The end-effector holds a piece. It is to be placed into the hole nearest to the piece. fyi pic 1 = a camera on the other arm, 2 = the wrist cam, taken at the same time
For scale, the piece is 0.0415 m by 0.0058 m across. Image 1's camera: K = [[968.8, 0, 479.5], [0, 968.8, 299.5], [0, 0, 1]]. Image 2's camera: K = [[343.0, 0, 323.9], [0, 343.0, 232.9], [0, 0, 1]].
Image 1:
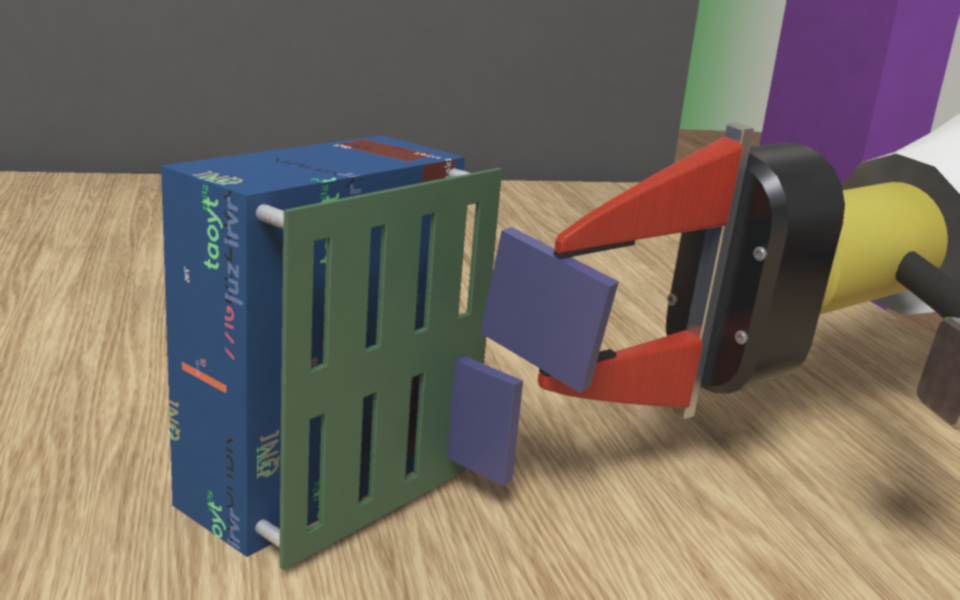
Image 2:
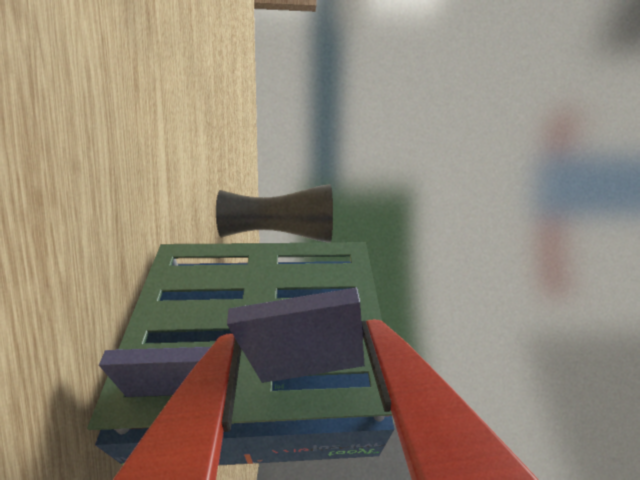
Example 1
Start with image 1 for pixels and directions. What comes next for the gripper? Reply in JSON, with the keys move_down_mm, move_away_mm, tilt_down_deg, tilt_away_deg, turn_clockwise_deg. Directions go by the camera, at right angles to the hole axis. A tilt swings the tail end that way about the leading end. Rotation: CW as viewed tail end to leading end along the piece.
{"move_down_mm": -3.7, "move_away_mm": -1.5, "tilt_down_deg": -8, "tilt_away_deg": -4, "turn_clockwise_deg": 3}
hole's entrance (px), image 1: (469, 261)
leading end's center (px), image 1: (495, 281)
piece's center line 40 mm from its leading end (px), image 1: (586, 331)
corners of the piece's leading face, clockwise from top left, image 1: (501, 230), (511, 226), (489, 328), (479, 333)
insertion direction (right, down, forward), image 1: [-0.77, -0.28, 0.57]
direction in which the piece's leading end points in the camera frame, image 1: [-0.75, -0.43, 0.50]
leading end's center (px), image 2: (312, 367)
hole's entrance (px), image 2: (321, 380)
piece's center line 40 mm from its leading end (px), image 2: (295, 314)
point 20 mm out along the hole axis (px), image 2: (323, 359)
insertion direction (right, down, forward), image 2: [-0.05, 0.72, 0.69]
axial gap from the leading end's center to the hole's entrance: 12.5 mm
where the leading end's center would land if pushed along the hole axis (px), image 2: (312, 381)
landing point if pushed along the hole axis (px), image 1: (468, 271)
